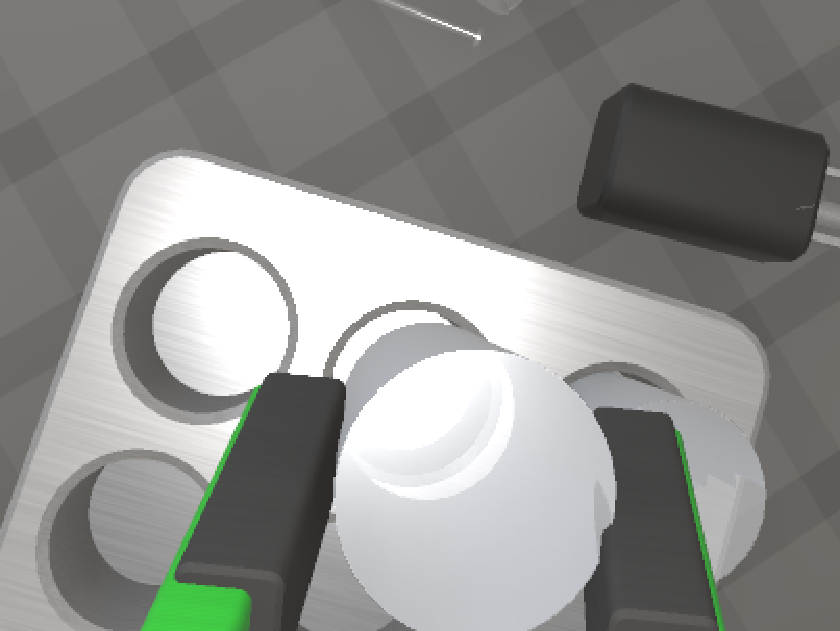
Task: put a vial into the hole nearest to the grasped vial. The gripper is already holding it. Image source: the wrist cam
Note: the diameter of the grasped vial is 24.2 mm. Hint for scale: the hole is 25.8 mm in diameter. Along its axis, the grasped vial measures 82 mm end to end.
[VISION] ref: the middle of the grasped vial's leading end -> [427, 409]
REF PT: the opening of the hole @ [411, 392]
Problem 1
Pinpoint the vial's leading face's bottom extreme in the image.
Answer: [426, 489]
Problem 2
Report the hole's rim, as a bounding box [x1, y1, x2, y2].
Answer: [330, 310, 492, 475]
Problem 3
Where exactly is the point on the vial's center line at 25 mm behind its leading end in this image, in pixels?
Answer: [437, 427]
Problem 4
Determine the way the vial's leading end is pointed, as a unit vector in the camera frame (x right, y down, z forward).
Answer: [-0.11, 0.16, 0.98]
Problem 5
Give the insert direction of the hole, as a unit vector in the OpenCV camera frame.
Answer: [-0.11, 0.16, 0.98]
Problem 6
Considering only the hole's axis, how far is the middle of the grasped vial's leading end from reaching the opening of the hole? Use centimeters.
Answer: Can't tell exactly when looking along the axis: probably 1.80 to 4.30 cm. A side view would settle it.
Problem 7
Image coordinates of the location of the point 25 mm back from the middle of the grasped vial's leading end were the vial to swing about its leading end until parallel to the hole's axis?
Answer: [437, 427]
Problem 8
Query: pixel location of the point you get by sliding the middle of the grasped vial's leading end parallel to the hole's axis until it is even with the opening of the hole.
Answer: [418, 393]
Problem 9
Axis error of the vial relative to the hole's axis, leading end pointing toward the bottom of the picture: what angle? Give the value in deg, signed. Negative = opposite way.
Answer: 0
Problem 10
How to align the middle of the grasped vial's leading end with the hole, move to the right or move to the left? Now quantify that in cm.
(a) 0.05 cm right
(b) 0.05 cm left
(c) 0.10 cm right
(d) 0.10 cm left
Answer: d
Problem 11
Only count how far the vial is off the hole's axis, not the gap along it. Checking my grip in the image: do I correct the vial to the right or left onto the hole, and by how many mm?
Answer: Left, 1.0 mm
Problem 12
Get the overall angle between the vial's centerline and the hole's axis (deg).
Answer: 0
